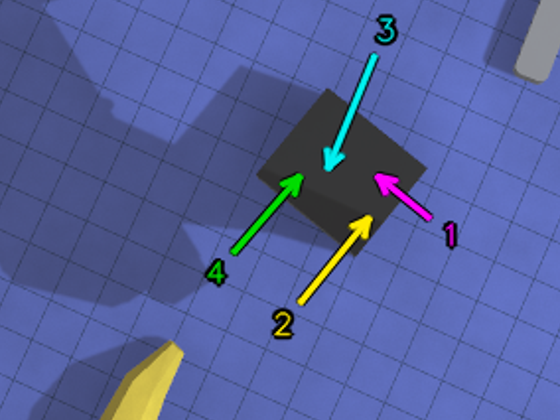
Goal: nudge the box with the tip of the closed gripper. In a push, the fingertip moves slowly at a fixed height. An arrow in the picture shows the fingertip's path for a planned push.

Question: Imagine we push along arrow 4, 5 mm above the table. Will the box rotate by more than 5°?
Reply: Yes.
